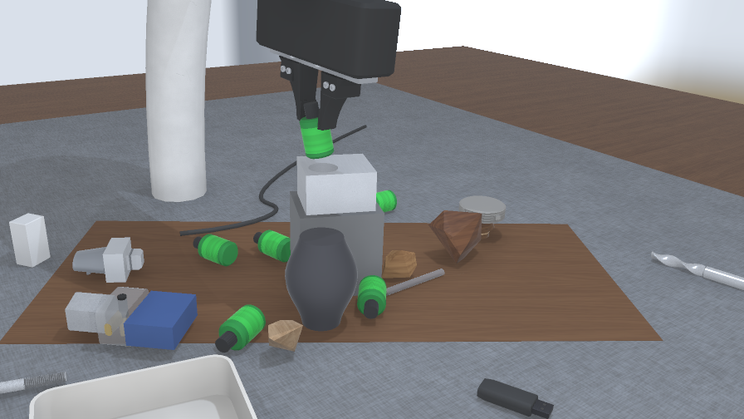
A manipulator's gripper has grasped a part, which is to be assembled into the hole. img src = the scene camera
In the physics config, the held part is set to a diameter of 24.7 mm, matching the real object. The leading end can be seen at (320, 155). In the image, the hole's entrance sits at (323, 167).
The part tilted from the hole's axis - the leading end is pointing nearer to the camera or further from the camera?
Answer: Nearer
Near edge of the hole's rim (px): (323, 172)
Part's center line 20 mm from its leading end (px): (316, 133)
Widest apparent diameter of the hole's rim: 30 px
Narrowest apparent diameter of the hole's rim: 10 px
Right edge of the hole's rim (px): (338, 167)
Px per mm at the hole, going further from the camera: 0.4
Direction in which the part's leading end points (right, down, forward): [0.16, 0.93, 0.33]
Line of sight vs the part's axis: 76°
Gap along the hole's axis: 10.9 mm
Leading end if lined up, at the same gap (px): (323, 155)
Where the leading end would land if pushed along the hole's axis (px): (320, 167)
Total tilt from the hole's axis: 11°
